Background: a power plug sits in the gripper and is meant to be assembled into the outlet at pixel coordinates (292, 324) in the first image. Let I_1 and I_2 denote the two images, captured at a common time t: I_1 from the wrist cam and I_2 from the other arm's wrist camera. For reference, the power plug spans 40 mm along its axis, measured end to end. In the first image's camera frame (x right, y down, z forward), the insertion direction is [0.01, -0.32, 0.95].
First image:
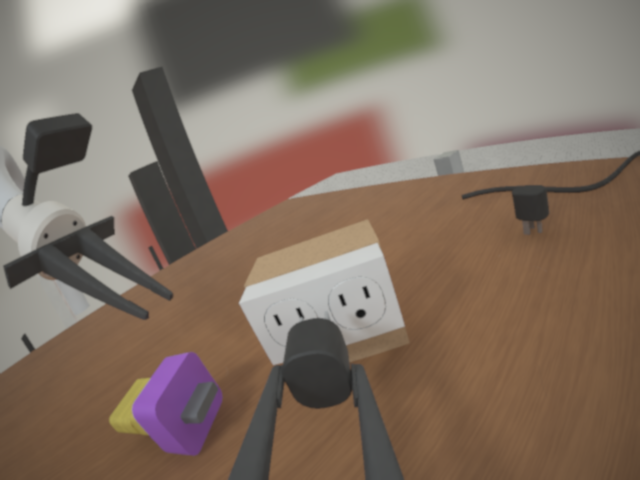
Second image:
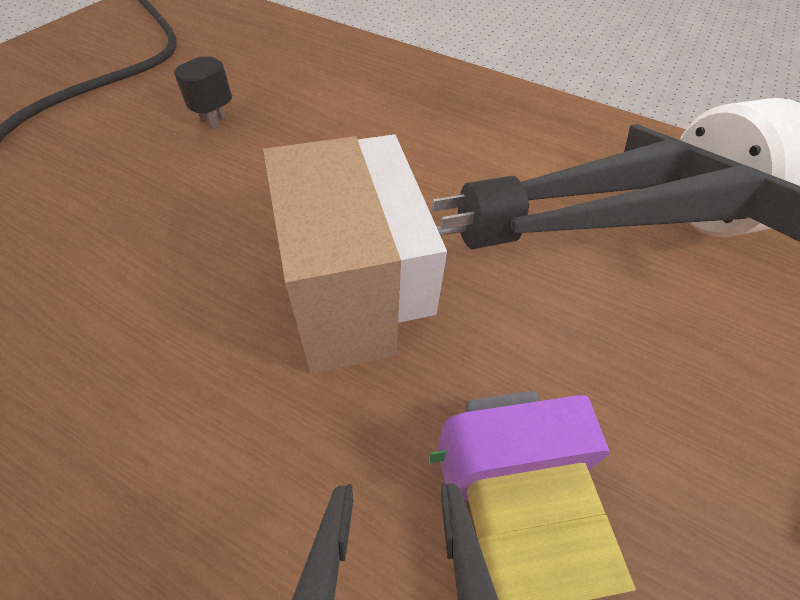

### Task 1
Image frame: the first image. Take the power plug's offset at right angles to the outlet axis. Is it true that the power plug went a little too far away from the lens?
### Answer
No

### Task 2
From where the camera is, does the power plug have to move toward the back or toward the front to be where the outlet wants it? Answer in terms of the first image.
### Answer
back

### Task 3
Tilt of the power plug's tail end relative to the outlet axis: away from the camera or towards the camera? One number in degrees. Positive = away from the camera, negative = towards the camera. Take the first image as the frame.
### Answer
0.0
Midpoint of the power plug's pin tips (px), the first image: (318, 327)
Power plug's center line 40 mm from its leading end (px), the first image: (317, 382)
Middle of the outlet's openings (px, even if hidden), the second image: (426, 247)
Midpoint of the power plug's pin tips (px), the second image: (435, 222)
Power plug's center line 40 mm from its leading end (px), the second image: (513, 209)
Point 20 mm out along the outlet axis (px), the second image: (468, 240)
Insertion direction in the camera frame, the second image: [-0.96, 0.20, -0.18]
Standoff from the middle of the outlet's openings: 9.3 mm
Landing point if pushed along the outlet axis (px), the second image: (417, 226)
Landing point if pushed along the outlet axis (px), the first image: (318, 317)

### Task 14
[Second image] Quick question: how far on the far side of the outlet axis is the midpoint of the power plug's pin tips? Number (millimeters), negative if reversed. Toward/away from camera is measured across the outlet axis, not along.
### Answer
+10.0

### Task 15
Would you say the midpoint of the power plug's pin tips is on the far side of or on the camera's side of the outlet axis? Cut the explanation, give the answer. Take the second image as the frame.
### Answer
Far side

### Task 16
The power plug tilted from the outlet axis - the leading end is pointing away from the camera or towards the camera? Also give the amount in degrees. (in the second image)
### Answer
0.0°
